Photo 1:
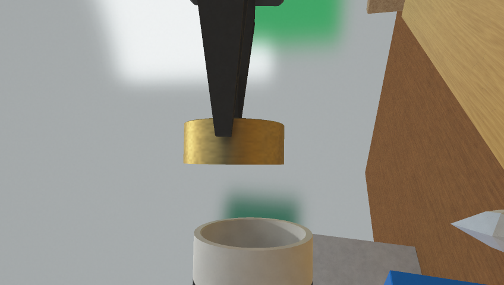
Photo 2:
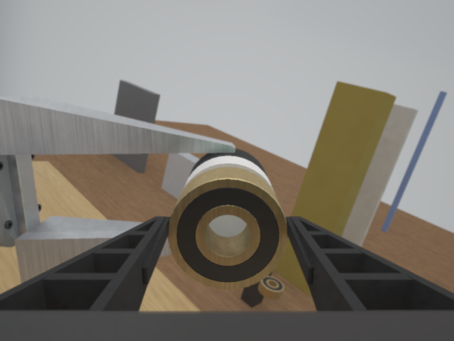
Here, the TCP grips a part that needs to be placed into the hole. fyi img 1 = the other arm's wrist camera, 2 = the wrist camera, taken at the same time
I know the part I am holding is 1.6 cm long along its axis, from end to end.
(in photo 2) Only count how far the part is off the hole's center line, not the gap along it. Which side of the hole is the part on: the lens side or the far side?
the lens side
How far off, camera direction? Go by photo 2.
8 mm too close to the camera.
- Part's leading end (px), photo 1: (234, 163)
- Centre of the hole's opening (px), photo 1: (252, 230)
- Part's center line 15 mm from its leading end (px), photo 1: (234, 128)
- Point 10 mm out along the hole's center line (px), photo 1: (253, 206)
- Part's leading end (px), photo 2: (227, 218)
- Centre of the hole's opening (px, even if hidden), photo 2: (228, 212)
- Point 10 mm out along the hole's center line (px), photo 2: (228, 220)
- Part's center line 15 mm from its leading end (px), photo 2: (227, 235)
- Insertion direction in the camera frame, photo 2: [0.00, -0.23, 0.97]
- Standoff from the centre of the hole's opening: 28 mm
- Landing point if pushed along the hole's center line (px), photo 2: (227, 196)
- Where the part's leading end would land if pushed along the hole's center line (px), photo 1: (233, 230)
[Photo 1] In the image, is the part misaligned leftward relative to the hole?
Yes
